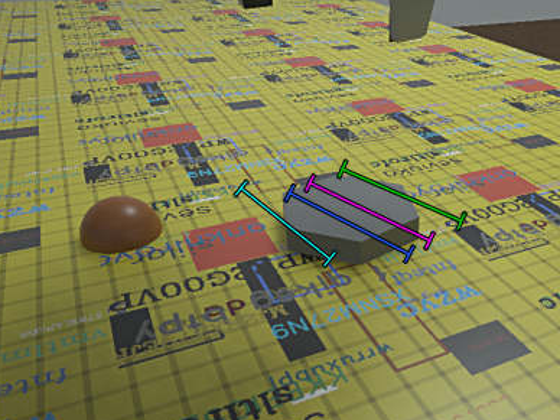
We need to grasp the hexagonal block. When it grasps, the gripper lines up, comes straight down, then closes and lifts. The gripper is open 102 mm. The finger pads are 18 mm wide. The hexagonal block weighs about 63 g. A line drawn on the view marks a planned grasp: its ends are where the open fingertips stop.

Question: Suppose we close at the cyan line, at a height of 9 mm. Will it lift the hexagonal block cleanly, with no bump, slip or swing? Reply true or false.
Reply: false
